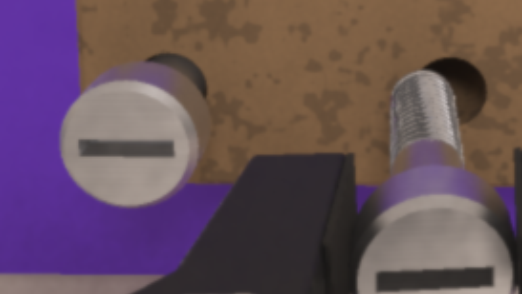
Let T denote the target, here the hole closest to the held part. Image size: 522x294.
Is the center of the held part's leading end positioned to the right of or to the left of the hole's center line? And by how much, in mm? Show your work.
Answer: Tip at (422, 99), hole at (450, 92)
Gap along the axis ≈ 1.9 mm
Pushed straight in, it lands at (423, 92)
Its miss has a component of 26.8 px left
Scale that way ≈ 7.95 px/mm
Offset = 26.8 / 7.95 = 3.4 mm
Answer: Left, 3.4 mm
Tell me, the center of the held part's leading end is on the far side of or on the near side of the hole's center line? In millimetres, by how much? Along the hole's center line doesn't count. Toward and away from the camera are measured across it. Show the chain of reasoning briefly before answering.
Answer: Tip at (422, 99), hole at (450, 92)
Gap along the axis ≈ 1.9 mm
Pushed straight in, it lands at (423, 92)
Its miss has a component of 3.1 px to the far side
Scale that way ≈ 7.45 px/mm
Offset = 3.1 / 7.45 = 0.4 mm
Answer: Far side, 0.4 mm
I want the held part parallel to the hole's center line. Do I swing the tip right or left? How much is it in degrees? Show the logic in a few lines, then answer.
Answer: Tip at (422, 99)
30 mm back along its center line: (432, 234)
If it were straight, that would be at (403, 239)
The difference has a component of 28.0 px right
At about 10.57 px/mm, that's 28.0 / 10.57 = 2.6 mm
Its tail end leans asin(2.6 / 30) = 5° that way, so its tip points left
Answer: Right, 5°
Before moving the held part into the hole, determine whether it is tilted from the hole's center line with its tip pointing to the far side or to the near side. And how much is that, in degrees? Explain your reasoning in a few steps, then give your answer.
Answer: Tip at (422, 99)
30 mm back along its center line: (432, 234)
If it were straight, that would be at (403, 239)
The difference has a component of 6.9 px to the near side
At about 9.65 px/mm, that's 6.9 / 9.65 = 0.7 mm
Its tail end leans asin(0.7 / 30) = 1° that way, so its tip points to the far side
Answer: Far side, 1°
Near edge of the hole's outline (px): (453, 57)
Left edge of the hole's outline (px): (412, 88)
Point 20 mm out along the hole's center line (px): (444, 173)
